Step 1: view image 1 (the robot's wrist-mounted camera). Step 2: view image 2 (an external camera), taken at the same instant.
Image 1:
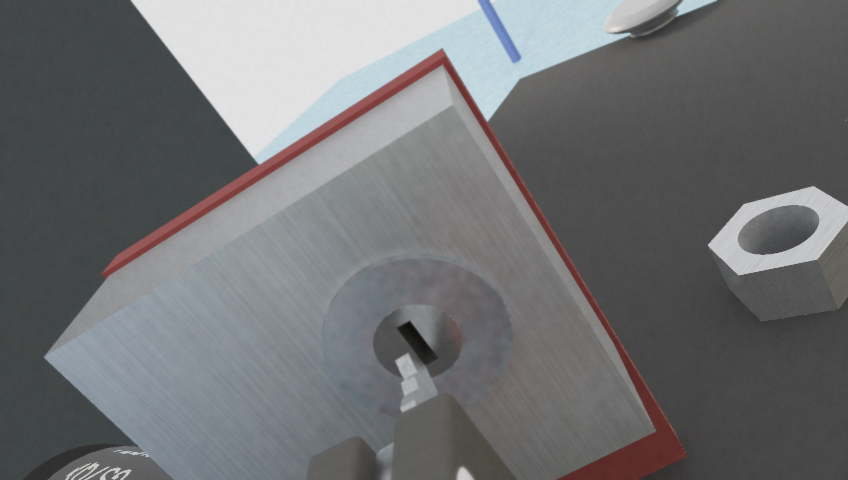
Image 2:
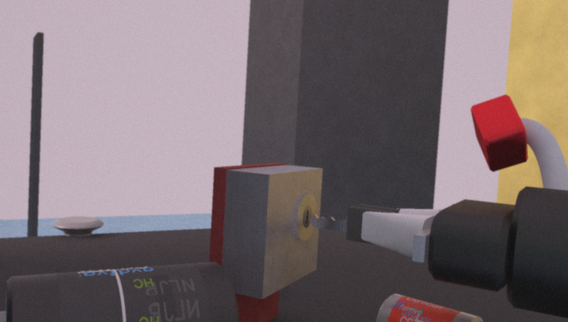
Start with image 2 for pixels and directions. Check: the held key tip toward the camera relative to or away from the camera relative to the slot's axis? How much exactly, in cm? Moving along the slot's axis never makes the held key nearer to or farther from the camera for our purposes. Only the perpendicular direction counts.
0.12 cm toward

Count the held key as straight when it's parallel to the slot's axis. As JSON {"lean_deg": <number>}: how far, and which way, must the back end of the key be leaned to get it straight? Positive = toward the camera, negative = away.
{"lean_deg": 2.9}

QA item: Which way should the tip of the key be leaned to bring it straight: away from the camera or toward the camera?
The tip should be leaned 2.9° away from the camera.

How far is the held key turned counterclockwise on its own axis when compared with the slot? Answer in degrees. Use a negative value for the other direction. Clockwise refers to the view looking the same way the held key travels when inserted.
0.0

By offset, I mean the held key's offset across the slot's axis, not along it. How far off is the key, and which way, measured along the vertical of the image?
1.7 mm toward the bottom
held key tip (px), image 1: (415, 364)
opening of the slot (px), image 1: (417, 343)
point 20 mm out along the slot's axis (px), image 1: (420, 425)
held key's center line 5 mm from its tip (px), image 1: (416, 383)
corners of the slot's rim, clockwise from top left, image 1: (396, 327), (409, 320), (438, 358), (425, 365)
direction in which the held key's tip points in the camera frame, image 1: [-0.09, -0.39, 0.92]
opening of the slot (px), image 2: (307, 216)
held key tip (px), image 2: (310, 220)
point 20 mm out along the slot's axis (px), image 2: (336, 220)
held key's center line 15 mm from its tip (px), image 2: (332, 222)
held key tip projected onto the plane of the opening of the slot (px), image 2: (306, 219)
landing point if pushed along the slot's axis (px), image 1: (414, 354)

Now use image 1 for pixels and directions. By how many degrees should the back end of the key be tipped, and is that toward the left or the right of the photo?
2.5°, toward the left.
